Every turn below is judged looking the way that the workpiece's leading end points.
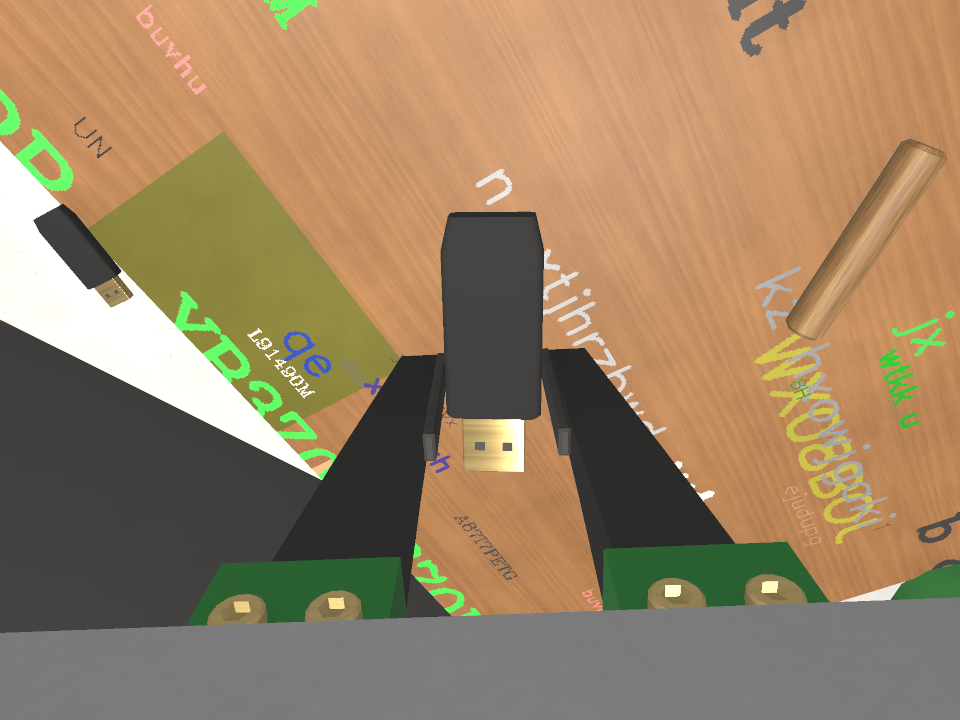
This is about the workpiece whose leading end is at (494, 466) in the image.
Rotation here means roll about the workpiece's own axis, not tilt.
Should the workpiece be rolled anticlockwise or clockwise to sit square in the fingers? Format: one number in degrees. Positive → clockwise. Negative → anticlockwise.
-4
